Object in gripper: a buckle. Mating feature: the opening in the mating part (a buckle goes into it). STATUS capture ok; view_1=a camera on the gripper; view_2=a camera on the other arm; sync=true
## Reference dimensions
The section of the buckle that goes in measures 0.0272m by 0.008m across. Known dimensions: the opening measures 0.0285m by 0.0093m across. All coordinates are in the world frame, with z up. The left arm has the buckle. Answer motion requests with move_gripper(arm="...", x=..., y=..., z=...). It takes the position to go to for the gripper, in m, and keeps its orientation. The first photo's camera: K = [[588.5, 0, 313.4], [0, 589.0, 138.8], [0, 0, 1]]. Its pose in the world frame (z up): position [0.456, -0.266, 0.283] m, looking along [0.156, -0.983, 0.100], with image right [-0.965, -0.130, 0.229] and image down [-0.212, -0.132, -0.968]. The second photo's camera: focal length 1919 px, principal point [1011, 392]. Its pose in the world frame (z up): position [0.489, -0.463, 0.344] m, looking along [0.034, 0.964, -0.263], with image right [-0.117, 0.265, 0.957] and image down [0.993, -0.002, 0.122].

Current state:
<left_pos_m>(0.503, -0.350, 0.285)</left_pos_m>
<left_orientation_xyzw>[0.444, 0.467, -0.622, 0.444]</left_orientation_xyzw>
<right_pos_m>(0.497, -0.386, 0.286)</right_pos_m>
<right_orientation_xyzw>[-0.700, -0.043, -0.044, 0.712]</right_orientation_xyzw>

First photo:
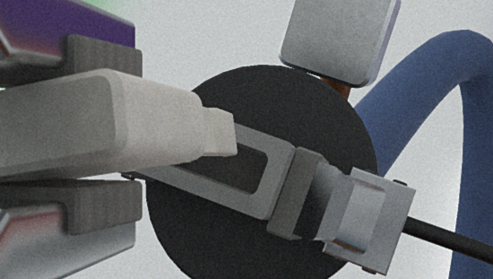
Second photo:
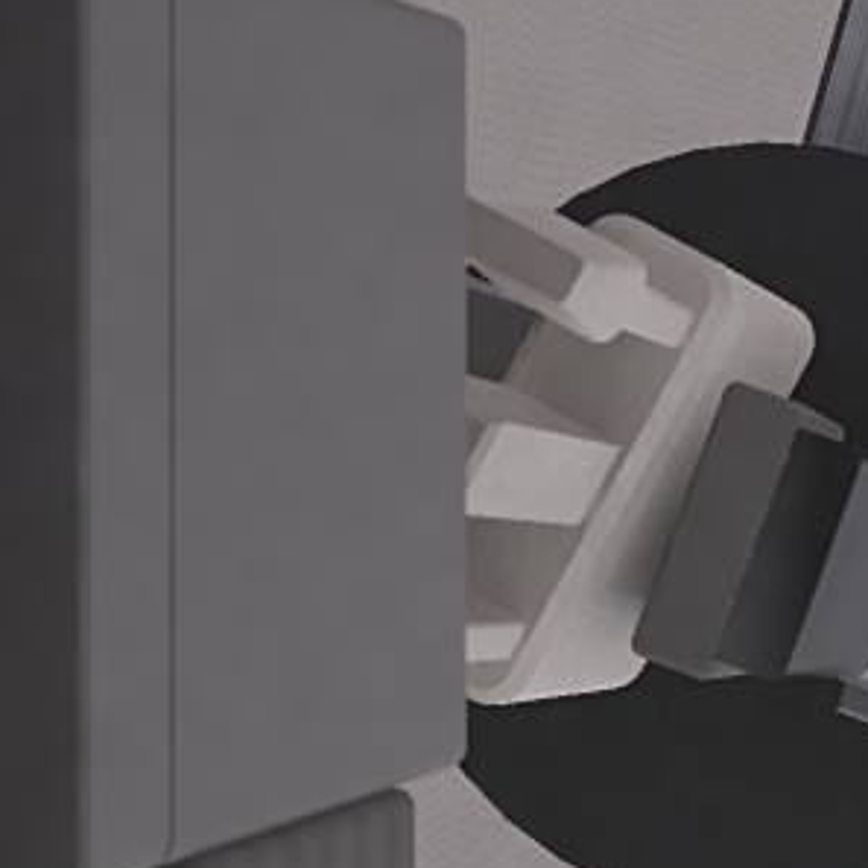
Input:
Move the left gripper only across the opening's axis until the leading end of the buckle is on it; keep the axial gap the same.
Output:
move_gripper(arm="left", x=0.501, y=-0.350, z=0.285)
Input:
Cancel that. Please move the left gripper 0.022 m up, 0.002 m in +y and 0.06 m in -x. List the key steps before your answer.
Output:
Now at (0.503, -0.350, 0.285)
Move by (-0.060, 0.002, 0.022)
x: 0.503 - 0.060 = 0.443
y: -0.350 + 0.002 = -0.348
z: 0.285 + 0.022 = 0.307
Final answer: move_gripper(arm="left", x=0.443, y=-0.348, z=0.307)
